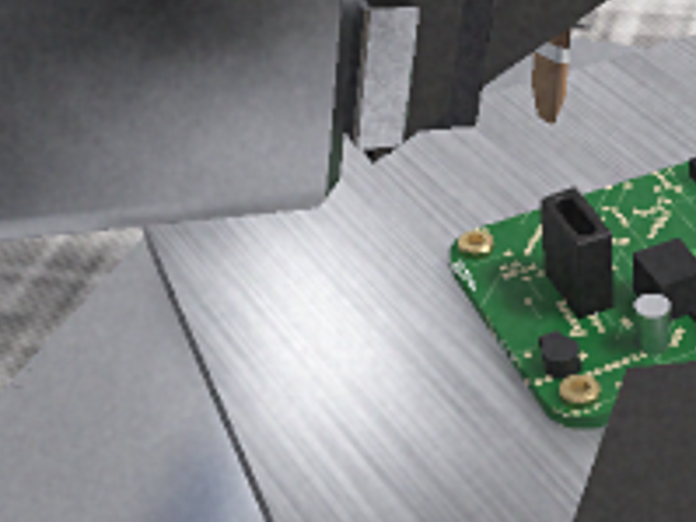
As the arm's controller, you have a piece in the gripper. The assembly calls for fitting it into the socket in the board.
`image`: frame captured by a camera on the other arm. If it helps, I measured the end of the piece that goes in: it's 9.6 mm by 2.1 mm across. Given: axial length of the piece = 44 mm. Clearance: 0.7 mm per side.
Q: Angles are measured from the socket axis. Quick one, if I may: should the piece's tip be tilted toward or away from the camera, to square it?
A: Away

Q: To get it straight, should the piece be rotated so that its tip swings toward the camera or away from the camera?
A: Away from the camera

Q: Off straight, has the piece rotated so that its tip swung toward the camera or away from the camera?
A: Toward the camera

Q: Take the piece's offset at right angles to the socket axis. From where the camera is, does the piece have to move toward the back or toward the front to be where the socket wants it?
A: back

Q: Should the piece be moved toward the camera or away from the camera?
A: away from the camera

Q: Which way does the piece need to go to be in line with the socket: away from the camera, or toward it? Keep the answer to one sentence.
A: It needs to go away from the camera.

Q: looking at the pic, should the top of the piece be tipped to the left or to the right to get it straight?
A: left

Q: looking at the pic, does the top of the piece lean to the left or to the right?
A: right

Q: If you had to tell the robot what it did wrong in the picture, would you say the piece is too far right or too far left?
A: I'd say it's too far left.
